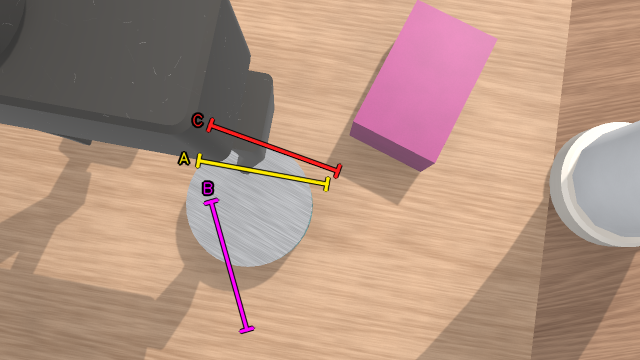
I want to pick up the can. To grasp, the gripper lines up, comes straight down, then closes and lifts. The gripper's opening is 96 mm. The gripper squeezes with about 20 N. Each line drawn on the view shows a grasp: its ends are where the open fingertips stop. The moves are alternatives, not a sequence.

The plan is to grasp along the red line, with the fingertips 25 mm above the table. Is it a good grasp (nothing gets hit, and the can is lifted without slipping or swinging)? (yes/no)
no

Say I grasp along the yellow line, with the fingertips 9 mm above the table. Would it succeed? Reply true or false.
true
